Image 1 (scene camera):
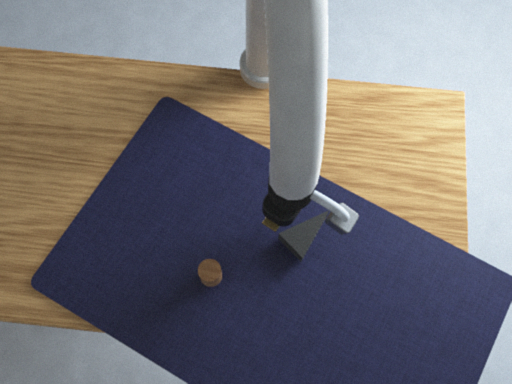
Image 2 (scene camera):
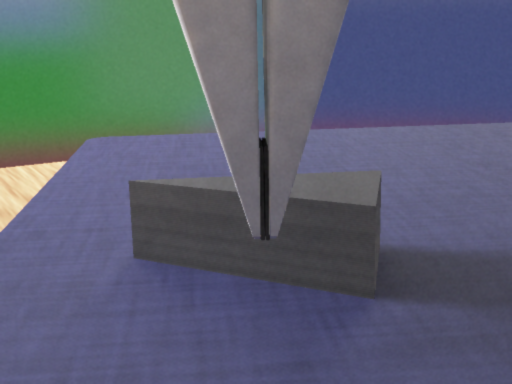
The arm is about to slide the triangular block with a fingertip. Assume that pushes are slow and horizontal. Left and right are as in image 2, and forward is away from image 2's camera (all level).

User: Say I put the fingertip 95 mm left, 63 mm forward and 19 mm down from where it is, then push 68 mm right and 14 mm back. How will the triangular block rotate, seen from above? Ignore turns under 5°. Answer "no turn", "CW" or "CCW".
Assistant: no turn
